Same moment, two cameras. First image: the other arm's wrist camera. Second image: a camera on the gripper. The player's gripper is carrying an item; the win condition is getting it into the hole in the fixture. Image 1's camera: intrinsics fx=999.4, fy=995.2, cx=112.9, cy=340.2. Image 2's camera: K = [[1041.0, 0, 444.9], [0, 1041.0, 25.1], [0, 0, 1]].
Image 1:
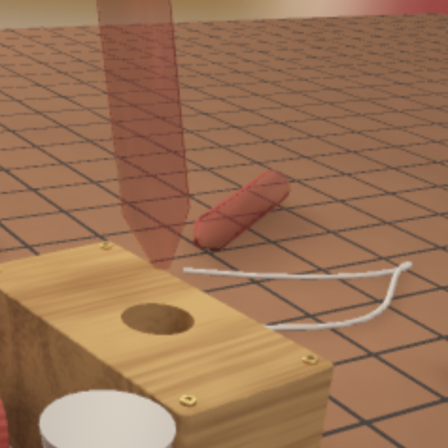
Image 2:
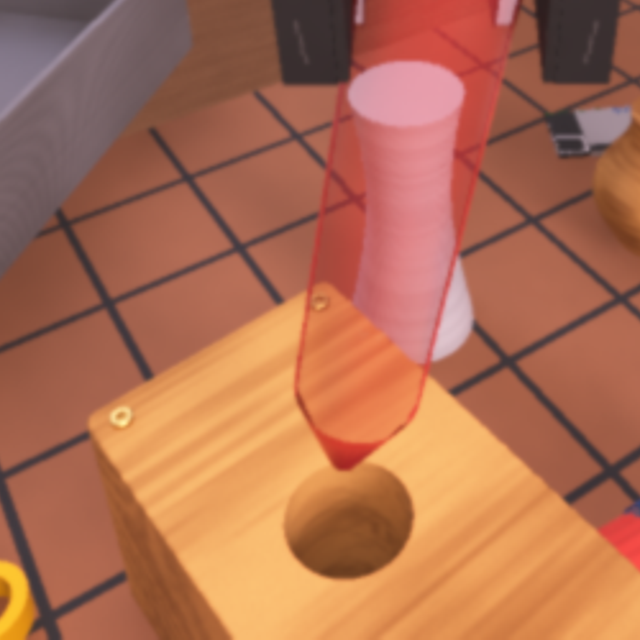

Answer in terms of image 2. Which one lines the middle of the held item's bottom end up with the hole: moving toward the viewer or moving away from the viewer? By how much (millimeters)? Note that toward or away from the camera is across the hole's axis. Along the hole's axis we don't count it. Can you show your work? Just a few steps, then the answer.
Image 2: leading end at (343, 457), hole at (349, 517)
Image 1: leading end at (162, 267), hole at (157, 318)
Let g be the gap along the axis, d the offset away from image 2's camera, and s the offset to the right in image 2
s ≈ -0.2 mm
In image 2 it looks 8.8 mm out along the axis: 0.57 g + 0.82 d = 8.8
In image 1 it looks 15.4 mm out along the axis: 0.9 g - 0.42 d - 0.06 s = 15.4
Solving: g = 16.7 mm, d = -0.9 mm
So: away, 0.9 mm
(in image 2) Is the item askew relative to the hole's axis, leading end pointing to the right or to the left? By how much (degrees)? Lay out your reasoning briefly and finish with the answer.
Leading end at (343, 457)
50 mm back along its center line: (388, 234)
If it were straight, that would be at (325, 223)
The difference has a component of 62.0 px to the right
At about 7.27 px/mm, that's 62.0 / 7.27 = 8.5 mm
Its top leans asin(8.5 / 50) = 10° that way, so its leading end points to the left
So: left, 10°
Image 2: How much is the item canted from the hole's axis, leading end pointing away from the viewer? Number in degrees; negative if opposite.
3
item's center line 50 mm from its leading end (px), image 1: (144, 98)
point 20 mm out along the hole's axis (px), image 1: (162, 257)
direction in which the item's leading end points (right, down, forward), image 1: [0.12, 0.91, 0.41]
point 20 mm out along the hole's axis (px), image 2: (343, 440)
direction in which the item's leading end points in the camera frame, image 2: [-0.18, 0.83, 0.52]
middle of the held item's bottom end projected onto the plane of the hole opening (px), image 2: (348, 521)
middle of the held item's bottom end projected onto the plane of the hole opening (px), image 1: (158, 317)
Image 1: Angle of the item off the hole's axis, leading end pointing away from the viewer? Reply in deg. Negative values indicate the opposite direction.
-2
